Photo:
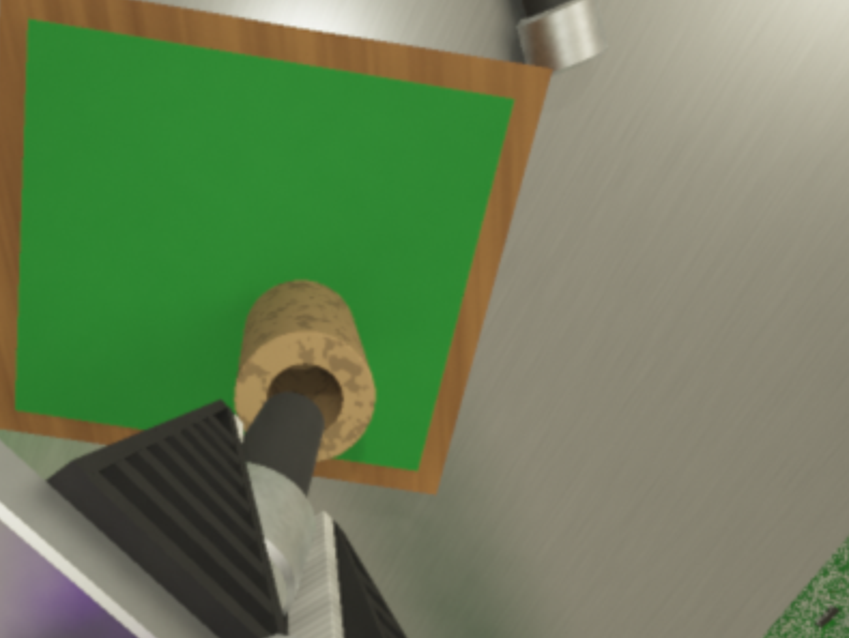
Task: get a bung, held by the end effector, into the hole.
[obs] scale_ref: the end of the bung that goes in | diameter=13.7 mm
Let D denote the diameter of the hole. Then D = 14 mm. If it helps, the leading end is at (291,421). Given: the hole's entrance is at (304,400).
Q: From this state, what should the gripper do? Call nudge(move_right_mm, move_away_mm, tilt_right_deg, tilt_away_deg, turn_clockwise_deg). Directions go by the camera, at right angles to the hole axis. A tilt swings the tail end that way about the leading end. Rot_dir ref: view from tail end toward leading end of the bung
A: nudge(2.4, 0.0, 14, -10, 0)
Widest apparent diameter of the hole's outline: 77 px
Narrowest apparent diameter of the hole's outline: 72 px
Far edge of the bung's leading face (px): (294,448)
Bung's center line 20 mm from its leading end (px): (261,491)
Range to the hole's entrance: 14.6 cm
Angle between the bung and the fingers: 14.3°
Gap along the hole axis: 9.6 mm
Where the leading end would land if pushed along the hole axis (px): (291,401)
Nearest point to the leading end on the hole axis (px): (306,420)
